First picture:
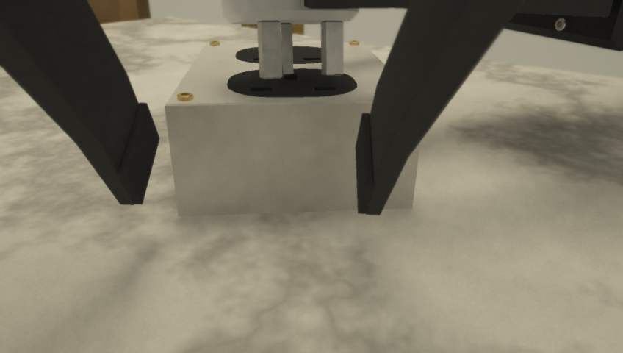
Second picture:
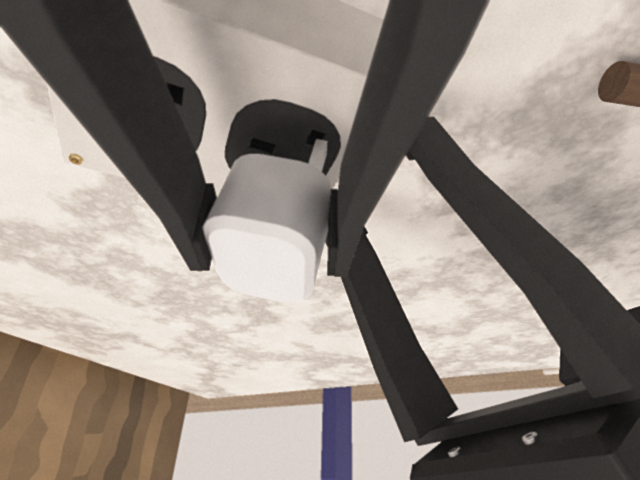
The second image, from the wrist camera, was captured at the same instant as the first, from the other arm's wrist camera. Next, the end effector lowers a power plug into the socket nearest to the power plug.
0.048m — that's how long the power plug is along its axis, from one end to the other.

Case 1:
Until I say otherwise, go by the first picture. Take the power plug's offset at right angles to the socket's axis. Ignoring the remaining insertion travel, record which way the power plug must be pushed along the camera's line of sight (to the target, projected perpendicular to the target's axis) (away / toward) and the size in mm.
Away, 6 mm
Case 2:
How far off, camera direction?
6 mm too close to the camera.
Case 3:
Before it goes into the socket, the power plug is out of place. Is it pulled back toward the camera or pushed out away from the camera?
Pulled back
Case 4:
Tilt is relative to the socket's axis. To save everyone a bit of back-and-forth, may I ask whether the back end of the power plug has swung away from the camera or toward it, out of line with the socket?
Away
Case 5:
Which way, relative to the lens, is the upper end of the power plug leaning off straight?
Away from the lens
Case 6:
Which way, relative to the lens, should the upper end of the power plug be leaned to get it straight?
Toward the lens
